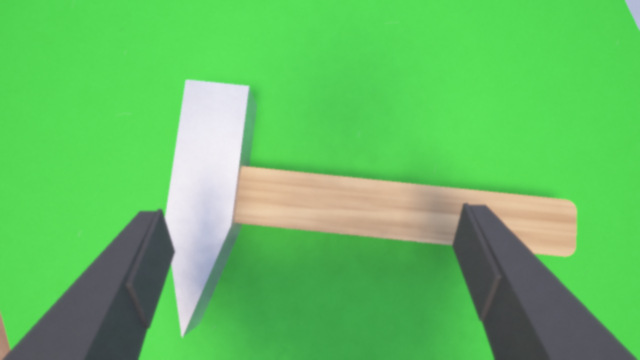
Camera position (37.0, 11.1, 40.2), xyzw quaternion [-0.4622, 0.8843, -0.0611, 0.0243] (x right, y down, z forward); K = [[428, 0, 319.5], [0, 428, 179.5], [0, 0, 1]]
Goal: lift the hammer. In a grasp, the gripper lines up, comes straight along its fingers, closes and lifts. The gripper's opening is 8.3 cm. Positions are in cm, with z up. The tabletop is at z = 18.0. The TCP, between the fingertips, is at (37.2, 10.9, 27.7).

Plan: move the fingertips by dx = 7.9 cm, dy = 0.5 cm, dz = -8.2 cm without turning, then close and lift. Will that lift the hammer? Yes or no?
Yes

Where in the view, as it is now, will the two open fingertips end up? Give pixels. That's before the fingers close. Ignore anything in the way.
(129, 106) and (297, 104)
